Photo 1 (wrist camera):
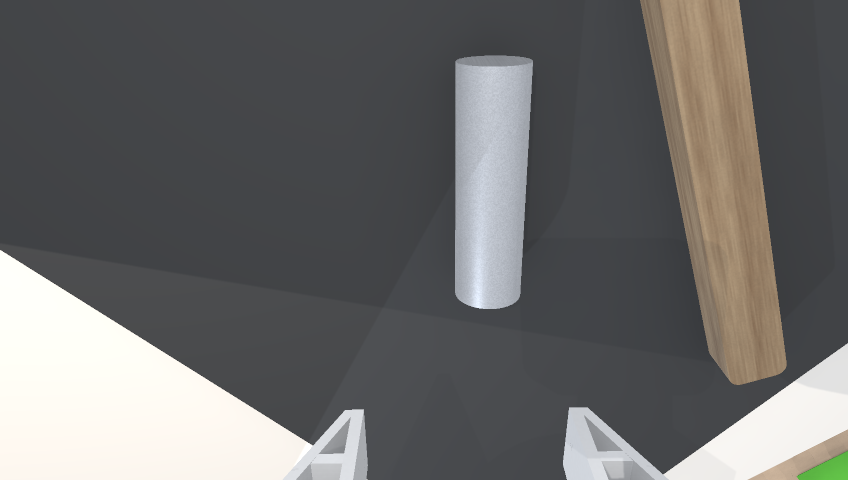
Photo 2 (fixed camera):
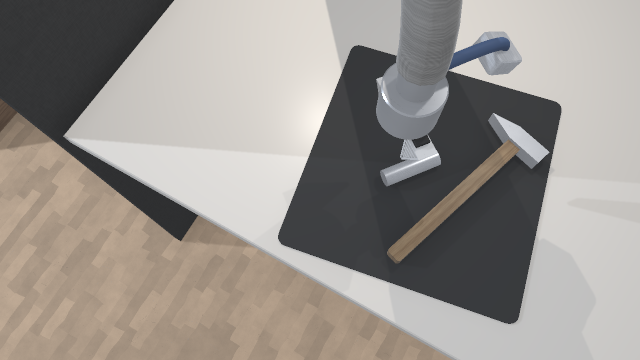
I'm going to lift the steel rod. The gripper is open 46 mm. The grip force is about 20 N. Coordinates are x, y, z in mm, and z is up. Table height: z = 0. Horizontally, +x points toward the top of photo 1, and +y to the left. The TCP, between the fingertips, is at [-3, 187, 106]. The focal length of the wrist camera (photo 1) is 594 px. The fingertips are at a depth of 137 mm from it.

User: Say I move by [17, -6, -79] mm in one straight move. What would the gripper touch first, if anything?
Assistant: Nothing

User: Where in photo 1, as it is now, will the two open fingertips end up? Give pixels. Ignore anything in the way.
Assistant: [404, 231] and [539, 229]

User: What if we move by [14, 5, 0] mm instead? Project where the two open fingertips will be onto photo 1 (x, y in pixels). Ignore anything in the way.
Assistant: [341, 387] and [550, 385]

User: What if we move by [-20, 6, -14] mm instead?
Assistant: [352, 457] and [524, 455]

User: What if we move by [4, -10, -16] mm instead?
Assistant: [409, 378] and [592, 376]

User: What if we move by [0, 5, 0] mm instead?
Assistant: [344, 438] and [544, 436]

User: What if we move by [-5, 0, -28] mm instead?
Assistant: [375, 376] and [542, 375]

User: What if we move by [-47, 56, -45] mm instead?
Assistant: [214, 449] and [352, 448]

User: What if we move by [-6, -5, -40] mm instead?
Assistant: [394, 358] and [550, 356]

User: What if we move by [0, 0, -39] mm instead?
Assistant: [378, 341] and [536, 339]
